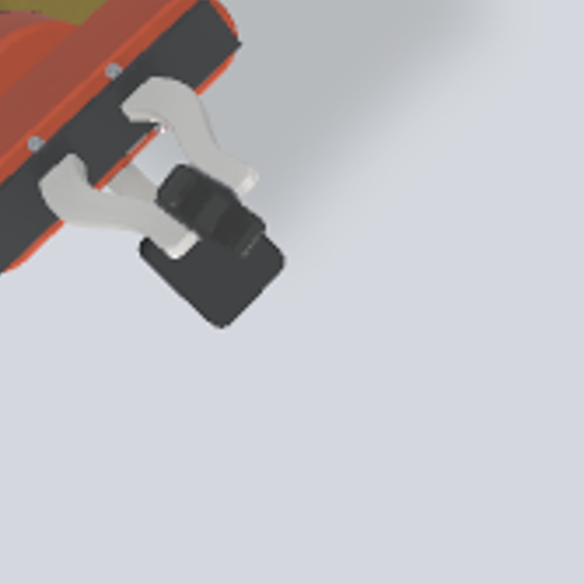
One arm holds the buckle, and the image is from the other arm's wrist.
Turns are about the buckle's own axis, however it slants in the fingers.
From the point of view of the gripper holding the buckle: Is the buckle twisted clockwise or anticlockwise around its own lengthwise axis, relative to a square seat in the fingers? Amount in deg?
Clockwise, 9°
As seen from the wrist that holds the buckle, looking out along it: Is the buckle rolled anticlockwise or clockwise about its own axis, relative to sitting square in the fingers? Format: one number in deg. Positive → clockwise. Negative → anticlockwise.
9
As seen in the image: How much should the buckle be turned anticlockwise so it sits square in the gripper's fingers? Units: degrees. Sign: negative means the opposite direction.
-9
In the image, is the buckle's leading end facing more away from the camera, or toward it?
Toward
